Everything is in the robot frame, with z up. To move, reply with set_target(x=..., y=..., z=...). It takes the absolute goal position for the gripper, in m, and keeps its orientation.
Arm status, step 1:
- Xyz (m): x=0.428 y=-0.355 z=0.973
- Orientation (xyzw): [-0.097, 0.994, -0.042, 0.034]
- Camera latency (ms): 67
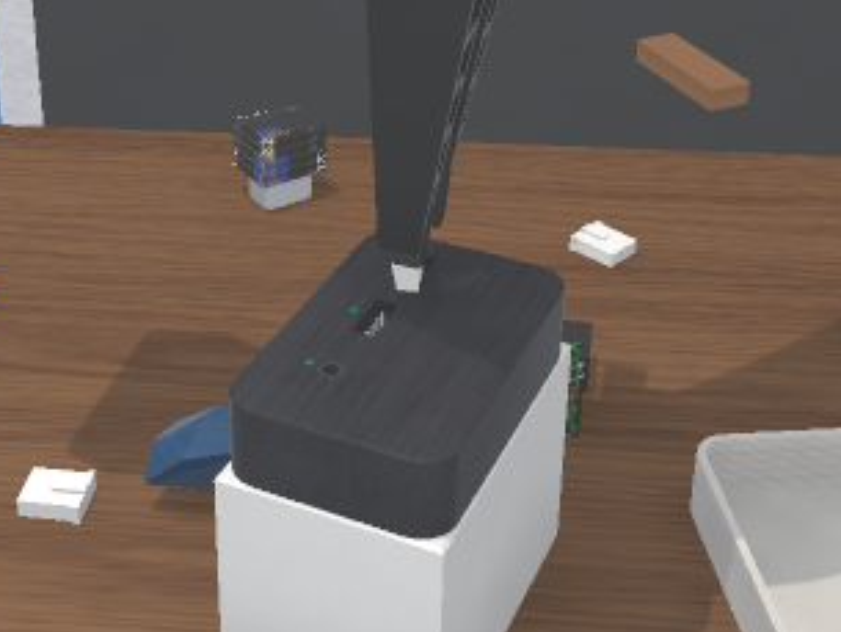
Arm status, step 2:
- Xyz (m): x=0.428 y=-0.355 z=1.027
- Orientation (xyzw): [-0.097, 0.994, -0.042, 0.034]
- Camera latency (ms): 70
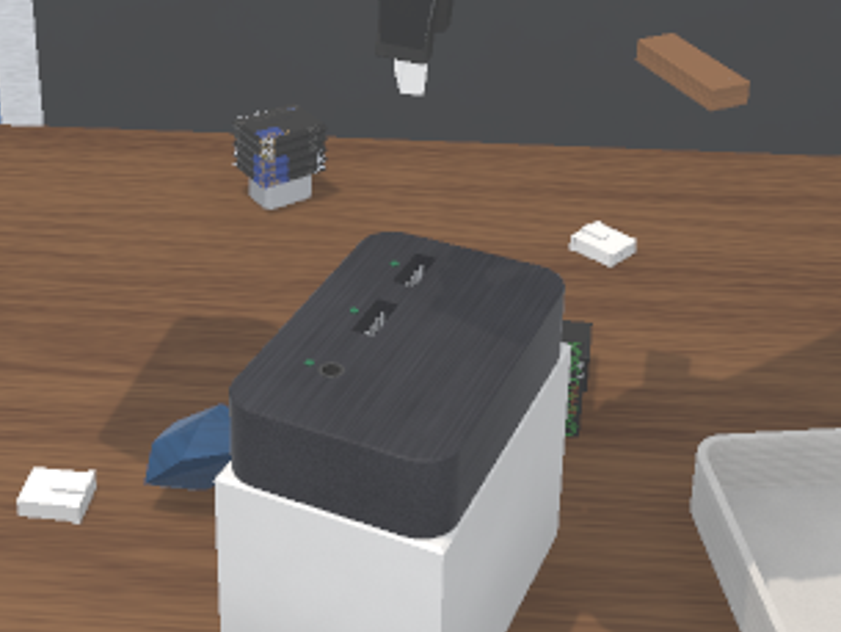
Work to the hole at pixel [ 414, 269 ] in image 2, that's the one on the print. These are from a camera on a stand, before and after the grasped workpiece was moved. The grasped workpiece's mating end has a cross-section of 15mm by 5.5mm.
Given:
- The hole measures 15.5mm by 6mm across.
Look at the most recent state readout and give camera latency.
70 ms
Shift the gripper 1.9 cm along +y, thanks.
set_target(x=0.428, y=-0.336, z=1.027)
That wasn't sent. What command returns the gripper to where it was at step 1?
set_target(x=0.428, y=-0.355, z=0.973)
